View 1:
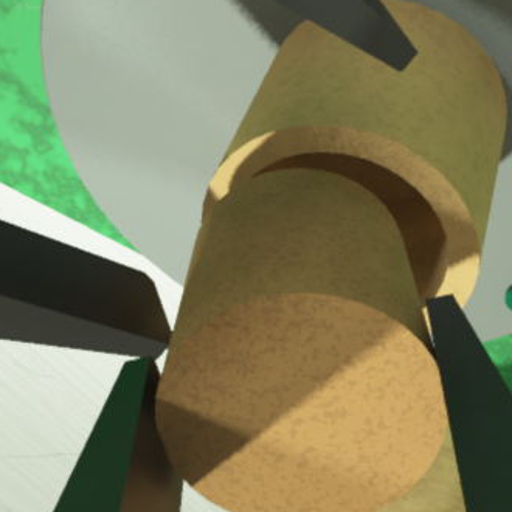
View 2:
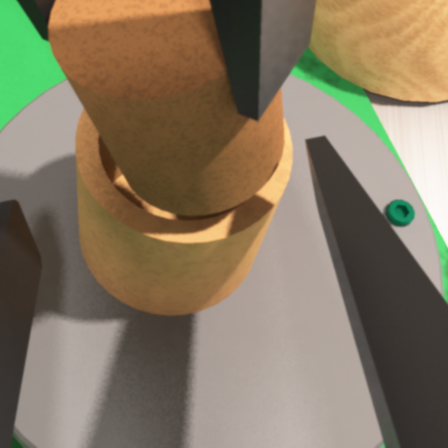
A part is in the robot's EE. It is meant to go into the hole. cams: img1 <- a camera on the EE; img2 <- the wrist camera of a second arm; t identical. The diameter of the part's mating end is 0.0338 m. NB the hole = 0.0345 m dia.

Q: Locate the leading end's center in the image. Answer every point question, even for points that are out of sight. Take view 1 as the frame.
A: [298, 264]
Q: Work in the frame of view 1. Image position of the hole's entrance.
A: [336, 246]
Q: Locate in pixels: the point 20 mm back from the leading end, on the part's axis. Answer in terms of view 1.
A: [299, 338]
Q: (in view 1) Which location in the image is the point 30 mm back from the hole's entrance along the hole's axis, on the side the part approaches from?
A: [290, 380]
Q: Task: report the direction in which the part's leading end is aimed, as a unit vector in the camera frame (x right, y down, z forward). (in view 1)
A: [0.02, -0.51, 0.86]
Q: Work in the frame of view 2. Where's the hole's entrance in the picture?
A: [184, 142]
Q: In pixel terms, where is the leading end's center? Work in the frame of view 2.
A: [200, 142]
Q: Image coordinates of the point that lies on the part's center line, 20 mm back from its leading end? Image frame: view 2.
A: [180, 77]
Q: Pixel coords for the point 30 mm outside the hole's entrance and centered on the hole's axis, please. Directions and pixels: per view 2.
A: [200, 51]
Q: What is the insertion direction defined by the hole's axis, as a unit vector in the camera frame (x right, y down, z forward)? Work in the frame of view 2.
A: [-0.05, 0.52, 0.85]
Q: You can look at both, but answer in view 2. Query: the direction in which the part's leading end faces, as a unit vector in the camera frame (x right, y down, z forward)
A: [0.23, 0.57, 0.79]
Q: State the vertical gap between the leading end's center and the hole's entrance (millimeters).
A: 7
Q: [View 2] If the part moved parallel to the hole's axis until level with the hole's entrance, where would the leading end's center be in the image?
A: [196, 159]
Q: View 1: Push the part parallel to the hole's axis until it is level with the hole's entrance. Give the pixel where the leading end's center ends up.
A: [308, 238]
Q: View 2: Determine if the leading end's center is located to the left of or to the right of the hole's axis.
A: right
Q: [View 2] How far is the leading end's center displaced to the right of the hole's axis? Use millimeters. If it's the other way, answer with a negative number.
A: +3
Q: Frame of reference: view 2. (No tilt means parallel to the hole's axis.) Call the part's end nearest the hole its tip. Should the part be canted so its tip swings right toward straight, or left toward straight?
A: Left
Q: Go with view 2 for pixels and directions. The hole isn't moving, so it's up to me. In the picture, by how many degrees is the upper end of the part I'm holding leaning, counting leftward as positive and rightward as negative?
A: 17°
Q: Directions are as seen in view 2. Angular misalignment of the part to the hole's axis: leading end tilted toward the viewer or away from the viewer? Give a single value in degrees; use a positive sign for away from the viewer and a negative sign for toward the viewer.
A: -1
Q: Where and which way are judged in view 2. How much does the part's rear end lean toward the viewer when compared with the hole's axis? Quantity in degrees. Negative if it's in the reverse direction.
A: -1
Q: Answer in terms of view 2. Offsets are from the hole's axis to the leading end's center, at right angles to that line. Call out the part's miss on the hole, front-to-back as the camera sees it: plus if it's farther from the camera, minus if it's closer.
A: -3 mm
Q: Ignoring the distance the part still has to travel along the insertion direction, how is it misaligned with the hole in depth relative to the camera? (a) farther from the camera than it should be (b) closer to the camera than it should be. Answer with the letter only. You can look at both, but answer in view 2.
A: b
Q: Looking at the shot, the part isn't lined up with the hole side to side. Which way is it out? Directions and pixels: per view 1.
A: Left
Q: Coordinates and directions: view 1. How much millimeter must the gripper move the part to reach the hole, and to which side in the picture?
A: 5 mm to the right
